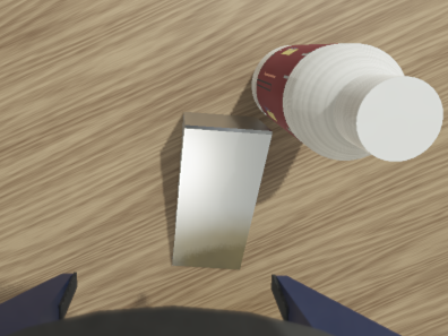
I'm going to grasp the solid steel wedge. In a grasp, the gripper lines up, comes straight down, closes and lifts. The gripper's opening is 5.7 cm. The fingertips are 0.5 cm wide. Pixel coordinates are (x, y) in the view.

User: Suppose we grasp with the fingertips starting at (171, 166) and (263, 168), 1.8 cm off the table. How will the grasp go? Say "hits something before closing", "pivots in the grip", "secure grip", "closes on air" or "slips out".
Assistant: secure grip
